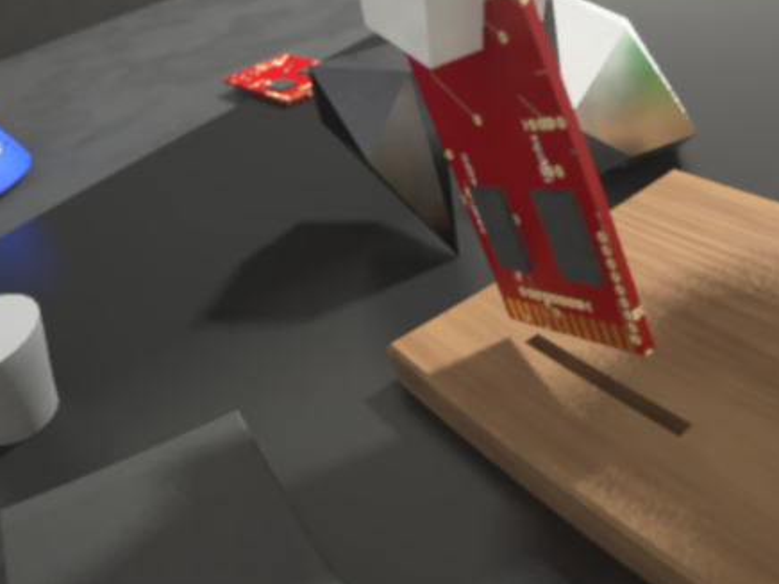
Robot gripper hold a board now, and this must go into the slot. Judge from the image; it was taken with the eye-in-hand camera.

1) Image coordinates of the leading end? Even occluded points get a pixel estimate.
(576, 334)
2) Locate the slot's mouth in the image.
(602, 381)
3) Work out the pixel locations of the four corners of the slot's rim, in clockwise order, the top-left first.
(524, 342), (537, 333), (693, 424), (679, 437)
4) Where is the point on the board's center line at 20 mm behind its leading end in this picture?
(525, 198)
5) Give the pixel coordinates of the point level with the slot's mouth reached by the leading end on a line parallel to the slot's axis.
(580, 369)
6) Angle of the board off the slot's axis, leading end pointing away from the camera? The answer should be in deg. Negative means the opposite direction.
-11.5
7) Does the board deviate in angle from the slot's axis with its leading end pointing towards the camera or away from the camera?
Towards
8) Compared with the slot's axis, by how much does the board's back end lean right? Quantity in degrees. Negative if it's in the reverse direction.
-11.1
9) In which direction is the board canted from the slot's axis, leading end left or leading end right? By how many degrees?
11.1° right
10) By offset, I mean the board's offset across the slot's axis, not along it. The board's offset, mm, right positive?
-2.7 mm
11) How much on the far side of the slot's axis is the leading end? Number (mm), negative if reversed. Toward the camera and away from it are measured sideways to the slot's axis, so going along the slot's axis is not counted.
2.9
